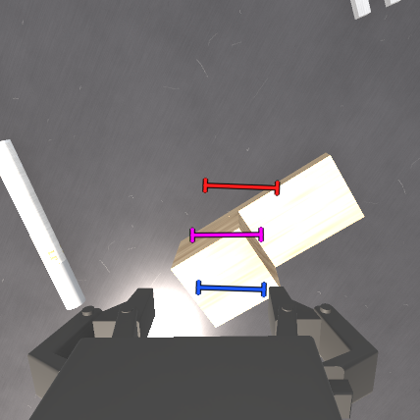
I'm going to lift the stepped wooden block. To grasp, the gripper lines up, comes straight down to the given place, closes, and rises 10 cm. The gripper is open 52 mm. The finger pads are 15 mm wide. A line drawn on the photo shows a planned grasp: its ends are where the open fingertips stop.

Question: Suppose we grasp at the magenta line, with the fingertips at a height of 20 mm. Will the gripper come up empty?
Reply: Yes
